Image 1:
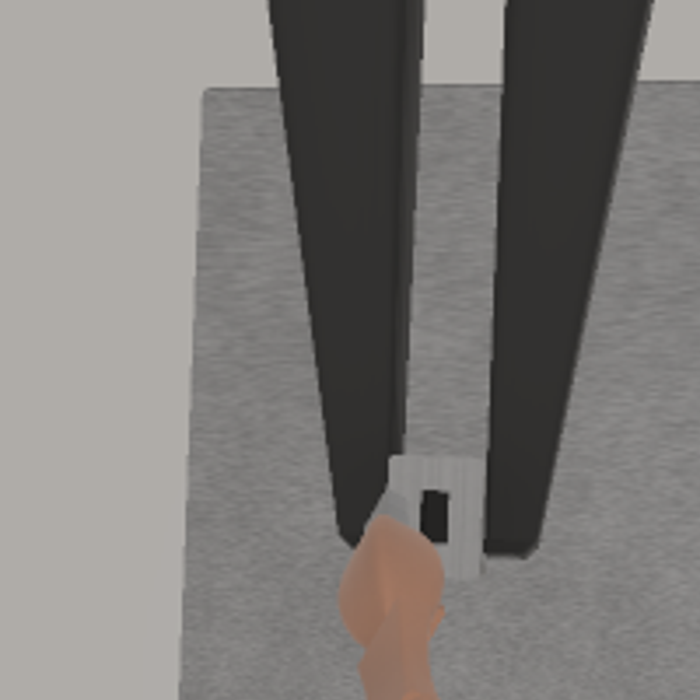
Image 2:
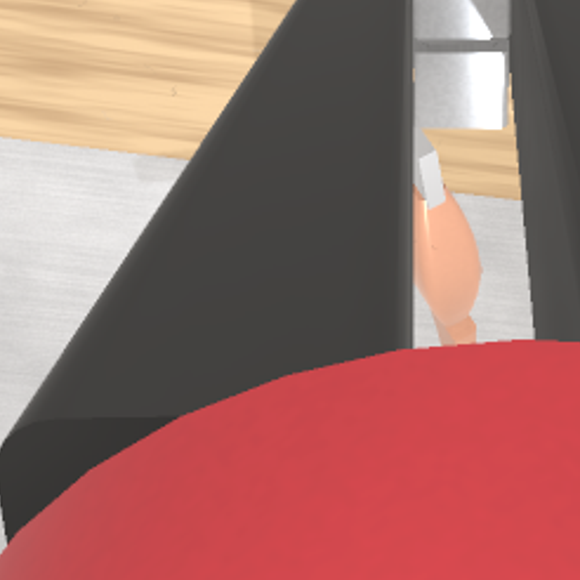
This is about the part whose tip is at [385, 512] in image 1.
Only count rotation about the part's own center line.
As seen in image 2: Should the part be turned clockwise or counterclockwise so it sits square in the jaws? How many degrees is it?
Clockwise, 29.3°
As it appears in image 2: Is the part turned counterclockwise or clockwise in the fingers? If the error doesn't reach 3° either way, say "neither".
Counterclockwise
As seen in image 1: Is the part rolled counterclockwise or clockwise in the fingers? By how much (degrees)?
Clockwise, 29.3°
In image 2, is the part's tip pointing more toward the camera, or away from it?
Toward
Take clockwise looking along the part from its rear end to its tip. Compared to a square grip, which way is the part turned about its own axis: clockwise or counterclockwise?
Clockwise
